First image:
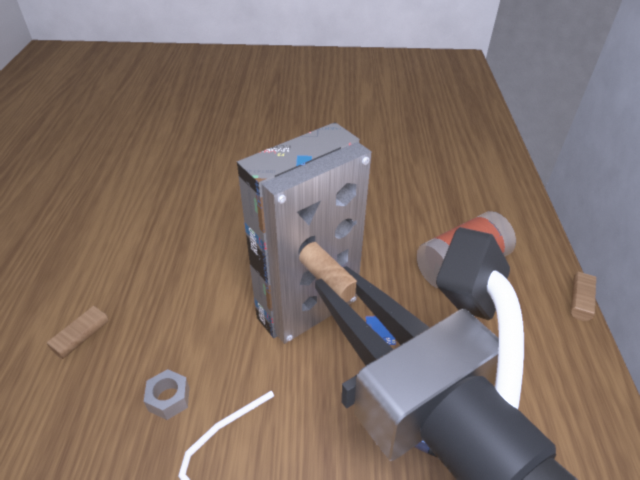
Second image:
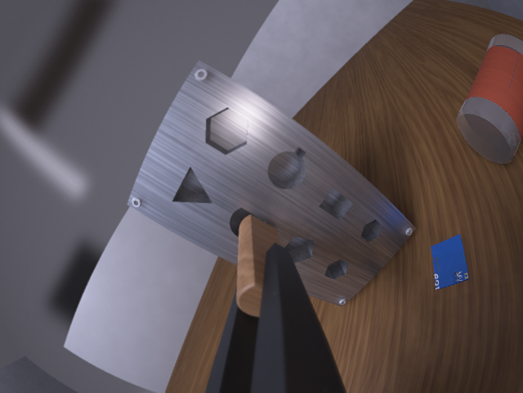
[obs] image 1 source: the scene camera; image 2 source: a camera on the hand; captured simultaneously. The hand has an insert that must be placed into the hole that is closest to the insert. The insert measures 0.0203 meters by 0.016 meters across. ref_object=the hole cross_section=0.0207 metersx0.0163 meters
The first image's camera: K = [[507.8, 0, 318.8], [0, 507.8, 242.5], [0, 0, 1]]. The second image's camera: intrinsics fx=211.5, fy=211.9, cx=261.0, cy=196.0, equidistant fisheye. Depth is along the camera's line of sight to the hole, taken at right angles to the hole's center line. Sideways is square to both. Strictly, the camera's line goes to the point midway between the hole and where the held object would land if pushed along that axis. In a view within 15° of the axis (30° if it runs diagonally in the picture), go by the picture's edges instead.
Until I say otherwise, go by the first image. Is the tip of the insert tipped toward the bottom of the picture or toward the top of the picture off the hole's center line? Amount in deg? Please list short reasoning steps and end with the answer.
Tip at [309, 252]
50 mm back along its center line: [349, 291]
If it were straight, that would be at [349, 291]
The difference has a component of 0.0 px toward the top of the picture
At about 1.38 px/mm, that's 0.0 / 1.38 = 0.0 mm
Its back end leans asin(0.0 / 50) = 0° that way
So: 0°
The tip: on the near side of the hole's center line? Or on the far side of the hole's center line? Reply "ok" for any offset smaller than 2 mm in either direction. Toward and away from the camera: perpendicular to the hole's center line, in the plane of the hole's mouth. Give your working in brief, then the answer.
The first image: tip at [309, 252], hole at [309, 246]
The second image: tip at [257, 229], hole at [248, 223]
Let g be the gap along the axis, d the offset away from the first image's camera, and s the offset downward in the first image
s ≈ 3.1 mm
In the first image it looks 3.0 mm out along the axis: 0.82 g + 0.57 d = 3.0
In the second image it looks 4.8 mm across the axis (right is positive): 1.0 d - 0.07 s = 4.8
Solving: g = 0.2 mm, d = 5.0 mm
So: far side
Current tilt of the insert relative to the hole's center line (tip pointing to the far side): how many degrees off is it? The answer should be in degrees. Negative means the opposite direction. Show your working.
If it were straight, the insert would be seen about 56° from end-on
It's seen about 56° from end-on
Its back end leans 56 - 56 = 0°
So: 0
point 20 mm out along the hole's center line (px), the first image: [324, 261]
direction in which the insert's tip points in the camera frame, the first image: [-0.60, -0.57, 0.56]
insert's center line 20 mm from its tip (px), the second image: [260, 251]
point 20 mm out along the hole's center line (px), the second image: [249, 245]
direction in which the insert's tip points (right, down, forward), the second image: [-0.07, -0.37, 0.93]
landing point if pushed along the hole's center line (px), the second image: [257, 229]
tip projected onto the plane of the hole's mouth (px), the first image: [309, 252]
